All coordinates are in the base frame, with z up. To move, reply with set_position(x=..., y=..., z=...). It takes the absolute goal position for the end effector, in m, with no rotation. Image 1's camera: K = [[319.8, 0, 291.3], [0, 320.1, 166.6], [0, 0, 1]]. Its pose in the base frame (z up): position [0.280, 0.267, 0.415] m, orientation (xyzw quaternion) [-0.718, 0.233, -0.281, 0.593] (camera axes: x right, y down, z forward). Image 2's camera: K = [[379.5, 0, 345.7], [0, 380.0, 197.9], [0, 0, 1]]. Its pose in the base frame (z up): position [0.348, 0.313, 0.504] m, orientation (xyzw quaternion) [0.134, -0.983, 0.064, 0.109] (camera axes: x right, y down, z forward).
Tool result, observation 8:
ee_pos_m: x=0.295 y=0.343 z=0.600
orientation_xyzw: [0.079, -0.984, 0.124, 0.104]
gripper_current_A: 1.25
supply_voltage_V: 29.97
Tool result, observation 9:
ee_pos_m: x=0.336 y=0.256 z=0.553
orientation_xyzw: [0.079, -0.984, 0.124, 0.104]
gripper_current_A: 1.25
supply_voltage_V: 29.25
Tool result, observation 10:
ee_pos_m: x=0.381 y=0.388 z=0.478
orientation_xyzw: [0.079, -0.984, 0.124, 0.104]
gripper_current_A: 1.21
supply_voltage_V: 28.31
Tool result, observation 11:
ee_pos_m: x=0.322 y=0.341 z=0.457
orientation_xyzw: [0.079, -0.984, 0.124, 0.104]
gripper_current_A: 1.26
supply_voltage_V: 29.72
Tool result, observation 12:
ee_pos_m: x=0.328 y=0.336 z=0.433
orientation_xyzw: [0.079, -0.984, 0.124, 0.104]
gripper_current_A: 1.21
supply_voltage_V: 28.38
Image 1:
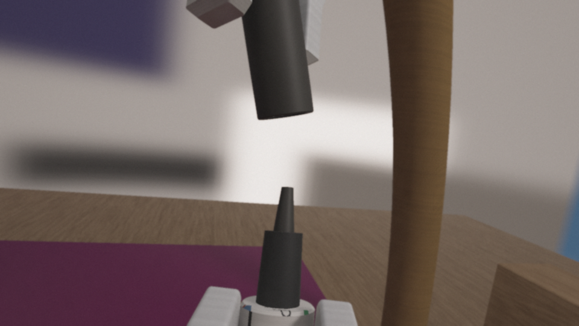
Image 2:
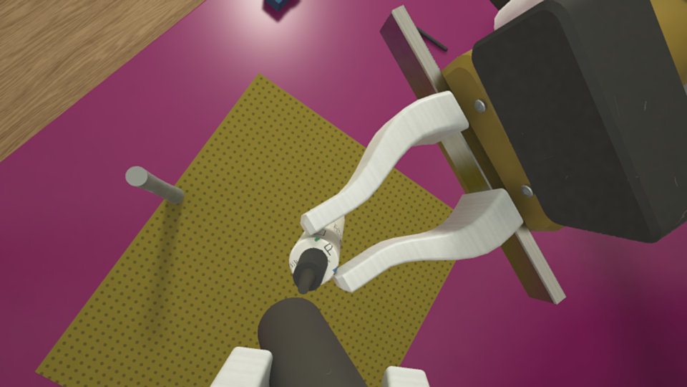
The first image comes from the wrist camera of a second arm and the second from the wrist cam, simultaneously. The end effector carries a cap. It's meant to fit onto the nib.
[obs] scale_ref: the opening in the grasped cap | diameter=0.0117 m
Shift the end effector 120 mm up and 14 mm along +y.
set_position(x=0.328, y=0.350, z=0.553)

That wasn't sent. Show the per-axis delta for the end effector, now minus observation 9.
x=-0.008 y=0.080 z=-0.120
